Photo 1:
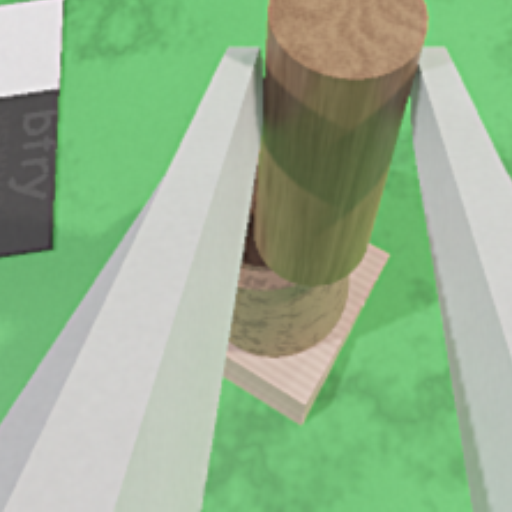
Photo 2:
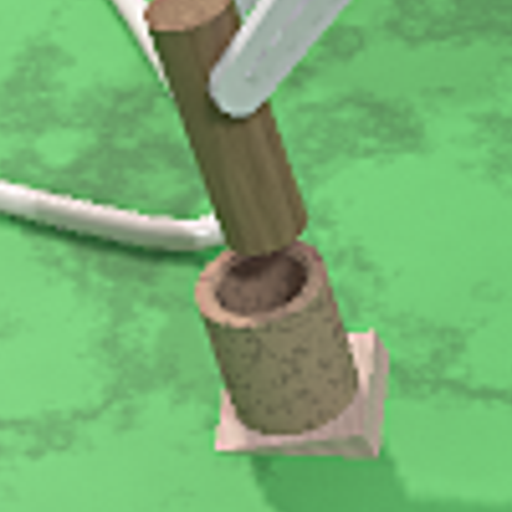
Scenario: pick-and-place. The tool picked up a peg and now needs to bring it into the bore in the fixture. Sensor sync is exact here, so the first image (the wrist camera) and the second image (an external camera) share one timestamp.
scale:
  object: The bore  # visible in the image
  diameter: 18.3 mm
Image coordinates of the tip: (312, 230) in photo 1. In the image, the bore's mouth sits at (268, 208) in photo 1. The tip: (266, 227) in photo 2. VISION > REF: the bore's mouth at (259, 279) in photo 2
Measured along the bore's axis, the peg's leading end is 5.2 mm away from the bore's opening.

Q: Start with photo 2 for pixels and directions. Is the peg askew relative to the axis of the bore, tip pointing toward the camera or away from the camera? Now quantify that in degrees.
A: 5 degrees toward
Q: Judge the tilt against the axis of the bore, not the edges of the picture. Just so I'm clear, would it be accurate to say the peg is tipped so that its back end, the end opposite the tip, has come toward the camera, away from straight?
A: No
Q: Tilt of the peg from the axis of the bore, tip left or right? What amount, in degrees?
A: 1 degree right
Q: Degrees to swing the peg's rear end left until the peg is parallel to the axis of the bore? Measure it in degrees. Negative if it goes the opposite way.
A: -1
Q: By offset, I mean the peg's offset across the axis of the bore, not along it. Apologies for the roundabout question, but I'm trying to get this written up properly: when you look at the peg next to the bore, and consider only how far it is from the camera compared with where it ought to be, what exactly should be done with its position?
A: Move it closer to the camera
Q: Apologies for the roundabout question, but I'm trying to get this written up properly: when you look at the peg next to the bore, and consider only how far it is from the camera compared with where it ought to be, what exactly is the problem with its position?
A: It's too far from the camera
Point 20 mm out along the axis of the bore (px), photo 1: (260, 143)
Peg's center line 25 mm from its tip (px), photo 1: (326, 144)
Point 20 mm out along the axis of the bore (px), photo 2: (234, 202)
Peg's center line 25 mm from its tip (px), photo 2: (230, 125)
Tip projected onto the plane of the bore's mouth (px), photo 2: (272, 247)
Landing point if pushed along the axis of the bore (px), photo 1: (312, 244)
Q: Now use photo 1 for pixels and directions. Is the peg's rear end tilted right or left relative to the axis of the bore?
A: Right
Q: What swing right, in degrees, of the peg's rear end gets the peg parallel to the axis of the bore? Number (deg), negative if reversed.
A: -5
